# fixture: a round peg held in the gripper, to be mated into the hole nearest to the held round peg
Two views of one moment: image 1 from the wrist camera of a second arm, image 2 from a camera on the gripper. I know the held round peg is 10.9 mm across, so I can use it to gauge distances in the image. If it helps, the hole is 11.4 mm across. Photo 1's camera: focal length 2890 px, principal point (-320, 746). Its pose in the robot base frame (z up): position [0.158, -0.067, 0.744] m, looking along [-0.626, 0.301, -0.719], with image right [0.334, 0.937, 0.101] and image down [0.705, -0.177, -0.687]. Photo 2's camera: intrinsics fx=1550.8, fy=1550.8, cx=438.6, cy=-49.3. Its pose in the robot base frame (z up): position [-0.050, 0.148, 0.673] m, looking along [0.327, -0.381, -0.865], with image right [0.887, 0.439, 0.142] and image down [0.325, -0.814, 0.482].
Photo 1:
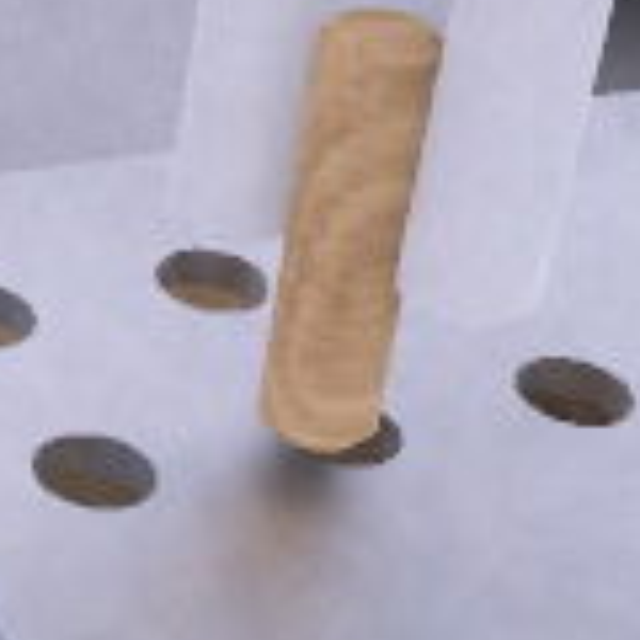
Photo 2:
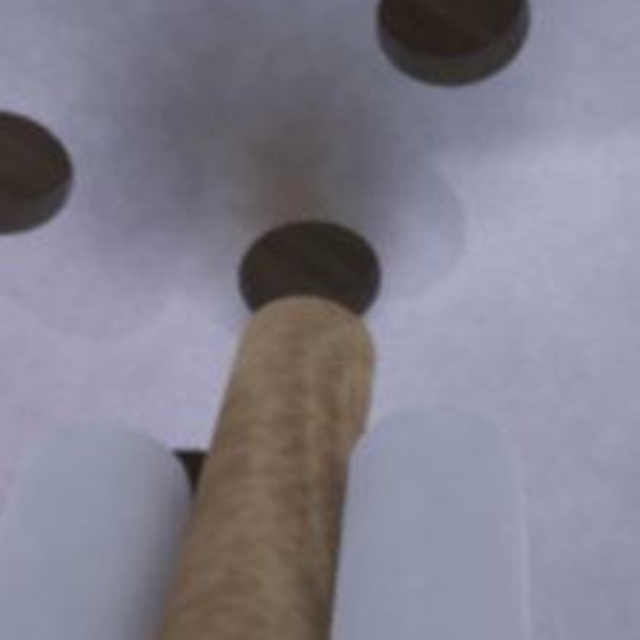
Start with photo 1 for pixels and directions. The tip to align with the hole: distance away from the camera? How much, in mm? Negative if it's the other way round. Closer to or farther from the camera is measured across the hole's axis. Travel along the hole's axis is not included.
4

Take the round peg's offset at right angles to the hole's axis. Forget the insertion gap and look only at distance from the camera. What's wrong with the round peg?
Too close to the camera.

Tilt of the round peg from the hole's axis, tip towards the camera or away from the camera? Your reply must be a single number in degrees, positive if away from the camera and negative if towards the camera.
-6.9

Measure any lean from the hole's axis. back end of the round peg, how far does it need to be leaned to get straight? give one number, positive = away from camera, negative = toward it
-6.9°
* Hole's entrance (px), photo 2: (310, 278)
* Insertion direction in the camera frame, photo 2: [-0.08, -0.46, 0.89]
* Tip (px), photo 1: (315, 429)
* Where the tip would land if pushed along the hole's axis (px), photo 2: (309, 325)
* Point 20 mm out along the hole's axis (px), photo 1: (392, 245)
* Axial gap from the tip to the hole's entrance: 2 mm

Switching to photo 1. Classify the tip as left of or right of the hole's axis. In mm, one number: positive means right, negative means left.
-2
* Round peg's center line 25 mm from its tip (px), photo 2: (258, 585)
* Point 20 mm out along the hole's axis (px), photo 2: (310, 468)
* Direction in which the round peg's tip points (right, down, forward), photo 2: [0.06, -0.39, 0.92]
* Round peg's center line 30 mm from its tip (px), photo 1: (369, 117)
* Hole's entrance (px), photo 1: (341, 430)
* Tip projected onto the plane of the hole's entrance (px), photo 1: (310, 448)
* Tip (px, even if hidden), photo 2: (309, 343)
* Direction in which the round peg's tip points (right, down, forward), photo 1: [-0.03, 0.83, 0.56]

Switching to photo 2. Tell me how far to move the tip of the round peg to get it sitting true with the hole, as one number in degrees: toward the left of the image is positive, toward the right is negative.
7.6°

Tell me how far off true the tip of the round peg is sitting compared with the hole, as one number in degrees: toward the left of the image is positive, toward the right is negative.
-7.6°
